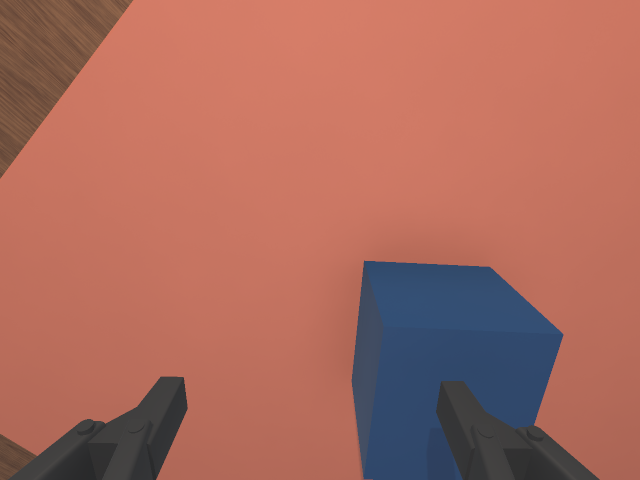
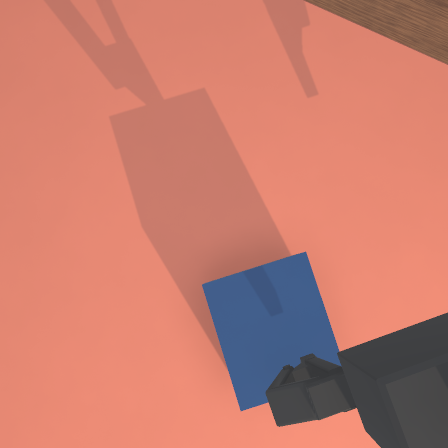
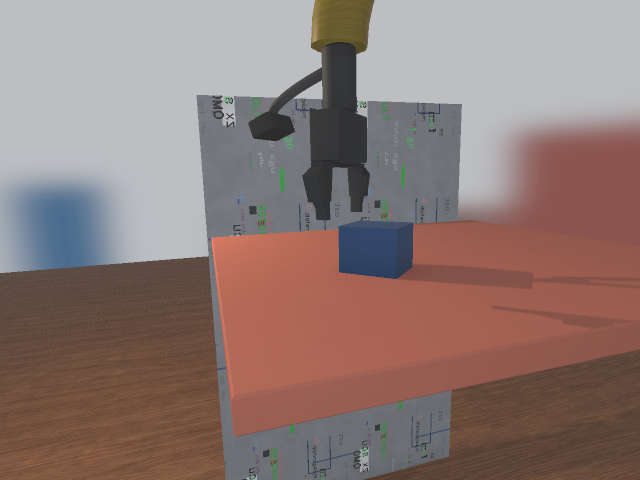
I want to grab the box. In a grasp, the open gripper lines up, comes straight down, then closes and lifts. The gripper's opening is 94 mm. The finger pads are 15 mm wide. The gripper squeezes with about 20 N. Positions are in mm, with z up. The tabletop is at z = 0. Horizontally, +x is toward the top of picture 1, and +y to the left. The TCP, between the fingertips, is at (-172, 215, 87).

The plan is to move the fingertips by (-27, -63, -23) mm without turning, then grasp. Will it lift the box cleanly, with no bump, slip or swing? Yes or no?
Yes

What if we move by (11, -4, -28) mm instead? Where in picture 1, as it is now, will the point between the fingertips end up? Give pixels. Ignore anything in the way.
(323, 328)

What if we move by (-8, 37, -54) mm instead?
(242, 331)

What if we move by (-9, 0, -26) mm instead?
(313, 368)

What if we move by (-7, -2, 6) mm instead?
(316, 424)
